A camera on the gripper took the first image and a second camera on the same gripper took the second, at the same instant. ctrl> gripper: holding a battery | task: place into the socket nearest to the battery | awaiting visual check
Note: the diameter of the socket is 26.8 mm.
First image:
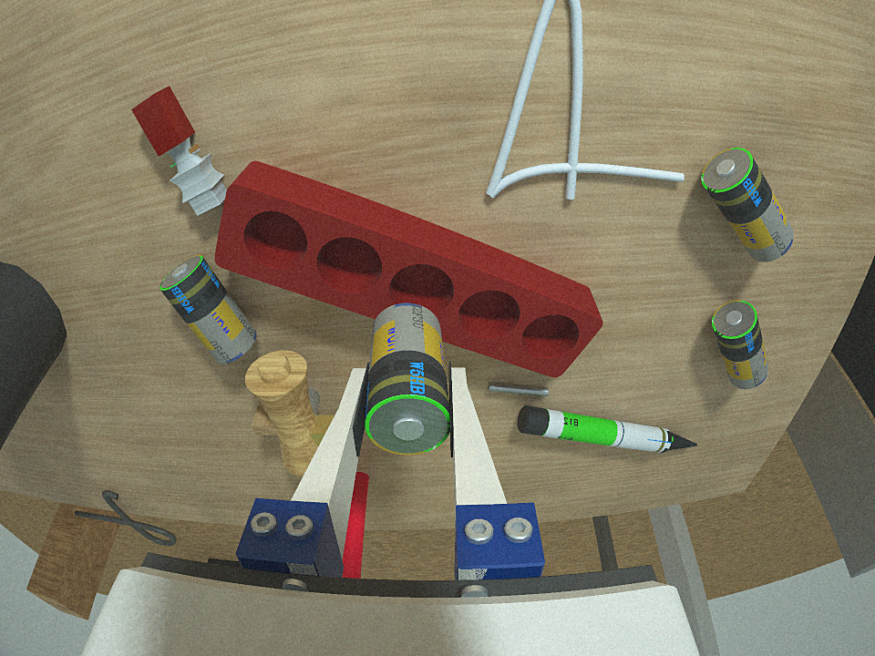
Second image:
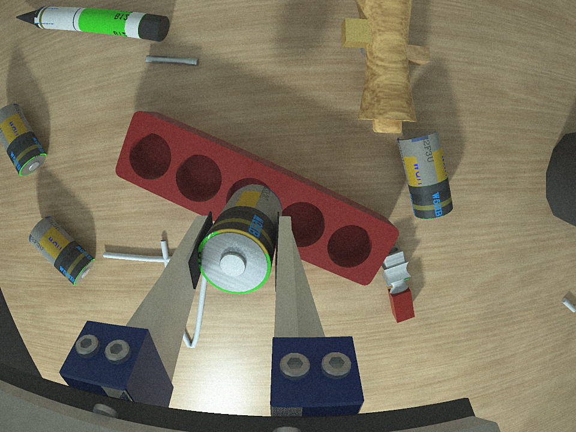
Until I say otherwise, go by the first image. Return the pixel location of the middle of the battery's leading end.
(406, 331)

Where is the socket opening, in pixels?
(421, 291)

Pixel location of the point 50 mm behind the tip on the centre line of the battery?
(408, 427)

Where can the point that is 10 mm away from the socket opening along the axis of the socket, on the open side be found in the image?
(420, 306)

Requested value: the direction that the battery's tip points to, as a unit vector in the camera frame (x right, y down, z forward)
[-0.06, -0.57, 0.82]

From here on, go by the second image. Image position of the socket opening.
(249, 201)

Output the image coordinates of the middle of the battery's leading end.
(255, 210)

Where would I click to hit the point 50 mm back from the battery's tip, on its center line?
(233, 263)

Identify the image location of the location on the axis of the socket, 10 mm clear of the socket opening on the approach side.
(247, 206)

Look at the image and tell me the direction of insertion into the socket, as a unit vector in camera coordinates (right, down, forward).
[0.00, -0.29, 0.96]

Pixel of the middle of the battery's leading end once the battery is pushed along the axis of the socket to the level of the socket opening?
(259, 198)

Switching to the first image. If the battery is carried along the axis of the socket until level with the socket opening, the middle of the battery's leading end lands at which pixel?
(409, 294)

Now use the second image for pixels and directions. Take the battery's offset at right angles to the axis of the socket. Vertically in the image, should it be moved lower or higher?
Lower

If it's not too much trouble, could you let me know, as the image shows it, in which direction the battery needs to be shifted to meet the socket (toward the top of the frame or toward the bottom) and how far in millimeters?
Toward the bottom of the frame, 1.7 mm

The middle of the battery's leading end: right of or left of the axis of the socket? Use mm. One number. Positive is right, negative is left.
5.2

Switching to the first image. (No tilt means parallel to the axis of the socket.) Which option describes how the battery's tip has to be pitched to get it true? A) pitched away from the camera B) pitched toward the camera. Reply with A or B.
B
